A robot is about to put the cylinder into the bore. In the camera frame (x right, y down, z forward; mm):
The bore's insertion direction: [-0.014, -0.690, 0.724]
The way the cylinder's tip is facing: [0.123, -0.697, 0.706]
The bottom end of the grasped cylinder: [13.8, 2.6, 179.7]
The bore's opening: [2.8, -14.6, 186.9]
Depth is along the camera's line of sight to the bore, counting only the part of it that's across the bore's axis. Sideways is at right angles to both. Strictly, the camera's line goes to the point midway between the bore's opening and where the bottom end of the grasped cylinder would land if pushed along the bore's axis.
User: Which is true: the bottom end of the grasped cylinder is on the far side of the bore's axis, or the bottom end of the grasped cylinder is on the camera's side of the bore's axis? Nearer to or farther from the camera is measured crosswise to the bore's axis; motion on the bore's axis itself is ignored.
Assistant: Far side
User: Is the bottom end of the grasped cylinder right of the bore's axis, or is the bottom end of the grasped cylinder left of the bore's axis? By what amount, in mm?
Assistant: 10.1 mm right
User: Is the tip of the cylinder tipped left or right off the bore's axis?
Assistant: Right
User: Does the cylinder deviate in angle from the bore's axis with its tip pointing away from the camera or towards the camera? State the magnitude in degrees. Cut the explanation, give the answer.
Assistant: 0.3 degrees towards
